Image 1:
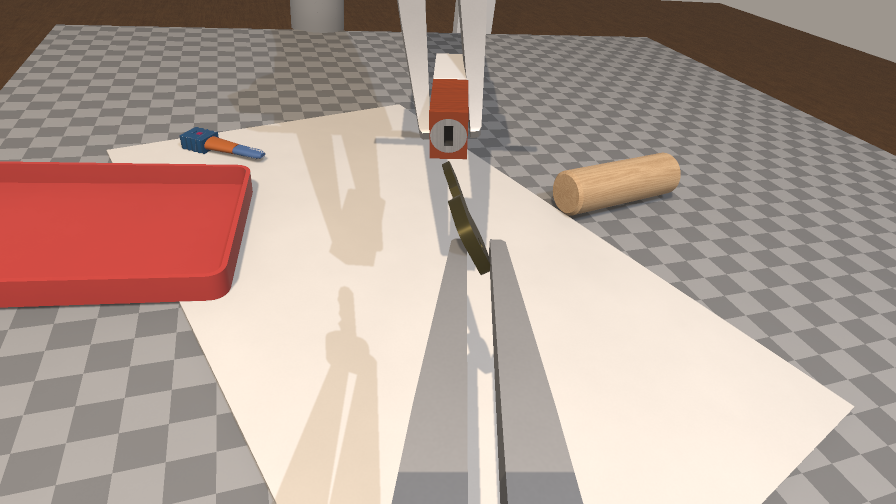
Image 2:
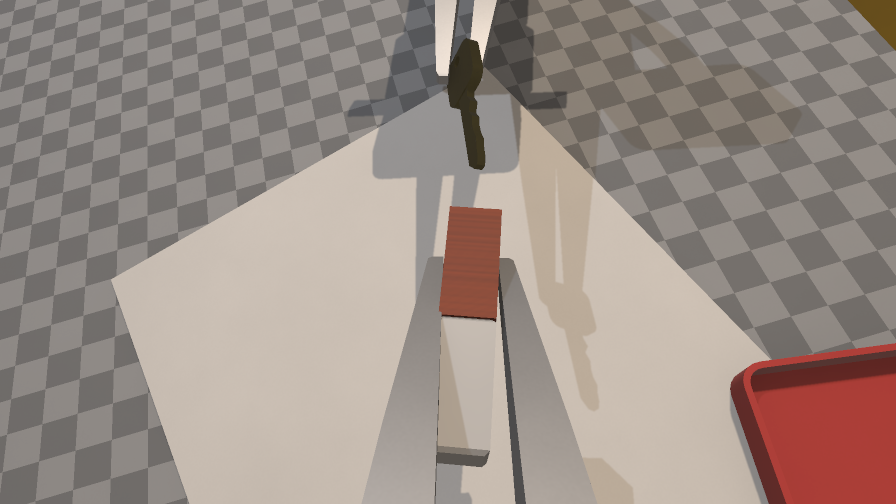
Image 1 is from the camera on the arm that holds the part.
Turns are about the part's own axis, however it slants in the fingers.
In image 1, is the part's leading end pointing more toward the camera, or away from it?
Away
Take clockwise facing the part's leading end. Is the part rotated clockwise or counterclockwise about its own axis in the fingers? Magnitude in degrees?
Clockwise, 24.4°
